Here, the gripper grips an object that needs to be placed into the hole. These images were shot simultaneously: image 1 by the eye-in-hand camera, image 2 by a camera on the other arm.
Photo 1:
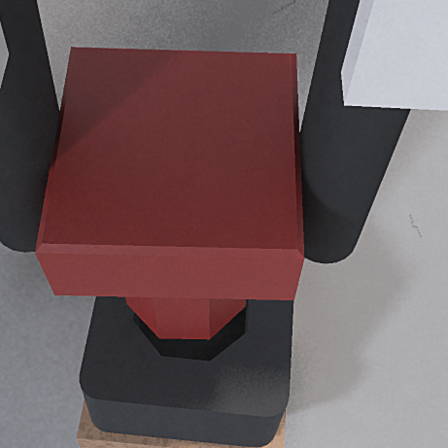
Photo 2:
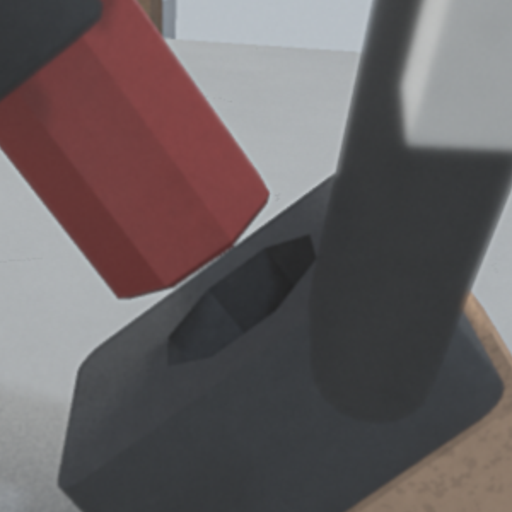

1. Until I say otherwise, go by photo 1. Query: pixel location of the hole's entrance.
[192, 304]

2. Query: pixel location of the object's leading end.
[187, 284]

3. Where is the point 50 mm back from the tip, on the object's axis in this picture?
[179, 161]

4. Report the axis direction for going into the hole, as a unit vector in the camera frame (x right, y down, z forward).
[-0.07, 0.58, 0.81]

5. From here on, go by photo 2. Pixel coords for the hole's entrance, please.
[239, 299]

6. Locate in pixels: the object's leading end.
[195, 241]

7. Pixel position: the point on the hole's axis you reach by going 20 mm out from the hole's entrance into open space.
[151, 191]

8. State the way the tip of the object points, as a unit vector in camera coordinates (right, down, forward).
[0.56, 0.77, 0.31]

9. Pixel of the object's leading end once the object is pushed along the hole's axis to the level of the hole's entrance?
[242, 300]

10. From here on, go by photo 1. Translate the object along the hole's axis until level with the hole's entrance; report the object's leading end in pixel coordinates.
[187, 305]

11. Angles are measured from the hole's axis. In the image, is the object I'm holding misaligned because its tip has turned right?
Yes

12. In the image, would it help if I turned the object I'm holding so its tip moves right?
No

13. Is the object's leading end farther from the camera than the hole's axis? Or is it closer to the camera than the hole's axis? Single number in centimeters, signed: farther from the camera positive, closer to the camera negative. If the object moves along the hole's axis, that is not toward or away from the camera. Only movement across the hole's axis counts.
0.0

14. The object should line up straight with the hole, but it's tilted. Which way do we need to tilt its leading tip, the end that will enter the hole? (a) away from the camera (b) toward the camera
b

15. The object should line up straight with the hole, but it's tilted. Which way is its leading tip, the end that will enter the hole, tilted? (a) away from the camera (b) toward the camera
a

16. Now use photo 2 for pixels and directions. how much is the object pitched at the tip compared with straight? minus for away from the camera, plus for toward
-2°

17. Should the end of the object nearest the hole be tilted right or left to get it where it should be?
right

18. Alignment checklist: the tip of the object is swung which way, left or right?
left
